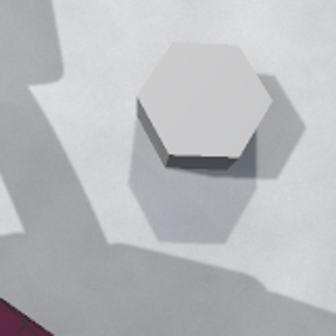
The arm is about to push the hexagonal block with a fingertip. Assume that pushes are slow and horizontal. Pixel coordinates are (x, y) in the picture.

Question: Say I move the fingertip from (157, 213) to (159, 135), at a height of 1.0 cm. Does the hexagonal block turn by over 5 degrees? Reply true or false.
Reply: true
